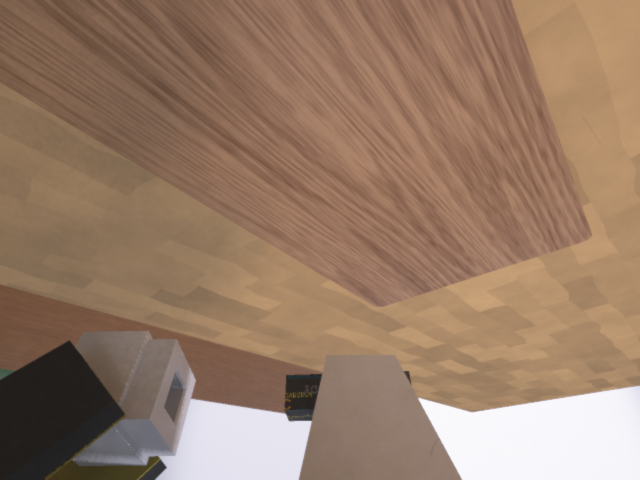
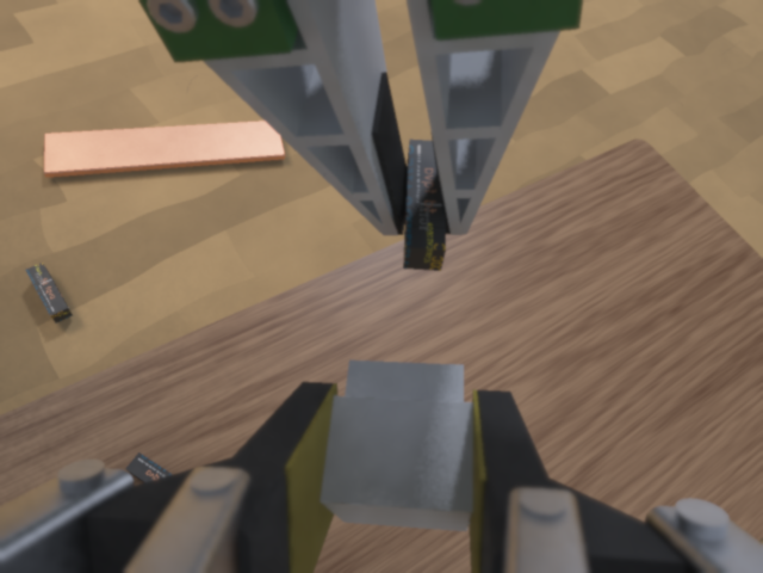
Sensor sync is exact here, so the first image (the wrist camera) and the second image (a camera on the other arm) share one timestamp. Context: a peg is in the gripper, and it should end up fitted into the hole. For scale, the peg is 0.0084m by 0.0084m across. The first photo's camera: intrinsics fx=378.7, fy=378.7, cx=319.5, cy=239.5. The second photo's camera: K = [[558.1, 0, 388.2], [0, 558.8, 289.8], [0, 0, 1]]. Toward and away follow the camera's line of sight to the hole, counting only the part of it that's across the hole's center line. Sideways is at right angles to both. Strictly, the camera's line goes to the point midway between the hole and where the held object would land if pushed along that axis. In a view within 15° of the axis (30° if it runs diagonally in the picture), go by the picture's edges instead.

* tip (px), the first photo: (287, 398)
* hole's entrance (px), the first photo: (176, 396)
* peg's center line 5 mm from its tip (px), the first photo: (307, 397)
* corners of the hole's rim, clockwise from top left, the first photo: (176, 370), (185, 388), (175, 423), (165, 405)
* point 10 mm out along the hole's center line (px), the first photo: (216, 396)
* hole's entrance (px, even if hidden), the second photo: (409, 382)
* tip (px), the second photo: (423, 259)
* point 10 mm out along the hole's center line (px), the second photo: (412, 334)
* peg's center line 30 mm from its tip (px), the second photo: (425, 154)
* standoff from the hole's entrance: 27.7 mm
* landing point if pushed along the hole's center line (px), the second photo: (416, 383)
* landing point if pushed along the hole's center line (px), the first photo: (177, 399)
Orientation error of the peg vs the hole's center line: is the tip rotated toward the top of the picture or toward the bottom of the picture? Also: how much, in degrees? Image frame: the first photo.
down, 1°
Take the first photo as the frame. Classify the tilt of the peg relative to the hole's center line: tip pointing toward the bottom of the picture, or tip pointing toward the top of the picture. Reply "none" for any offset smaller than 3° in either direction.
none
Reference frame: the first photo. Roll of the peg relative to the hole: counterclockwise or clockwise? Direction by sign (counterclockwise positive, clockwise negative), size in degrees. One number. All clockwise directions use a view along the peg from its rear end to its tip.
7
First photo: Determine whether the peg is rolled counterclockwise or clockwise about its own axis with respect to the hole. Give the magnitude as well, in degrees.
counterclockwise, 7°
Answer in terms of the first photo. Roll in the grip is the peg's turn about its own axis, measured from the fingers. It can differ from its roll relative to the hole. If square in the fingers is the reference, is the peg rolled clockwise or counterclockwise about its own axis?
counterclockwise
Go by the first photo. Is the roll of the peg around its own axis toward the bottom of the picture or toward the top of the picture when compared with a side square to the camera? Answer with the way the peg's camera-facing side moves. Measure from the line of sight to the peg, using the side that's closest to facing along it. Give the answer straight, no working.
up
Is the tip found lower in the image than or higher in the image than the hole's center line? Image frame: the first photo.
lower
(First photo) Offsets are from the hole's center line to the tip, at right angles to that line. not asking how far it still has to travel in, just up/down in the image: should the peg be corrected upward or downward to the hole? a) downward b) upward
b
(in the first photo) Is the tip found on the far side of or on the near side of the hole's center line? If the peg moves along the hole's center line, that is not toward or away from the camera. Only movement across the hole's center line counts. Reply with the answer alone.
far side
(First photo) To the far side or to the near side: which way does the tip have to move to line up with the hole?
near side
